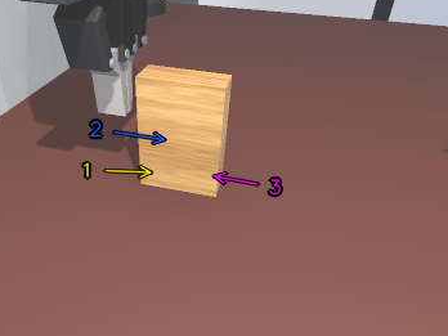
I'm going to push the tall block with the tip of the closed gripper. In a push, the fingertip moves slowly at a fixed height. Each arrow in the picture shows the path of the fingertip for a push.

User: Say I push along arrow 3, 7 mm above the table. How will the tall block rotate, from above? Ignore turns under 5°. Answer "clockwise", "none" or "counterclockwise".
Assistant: none
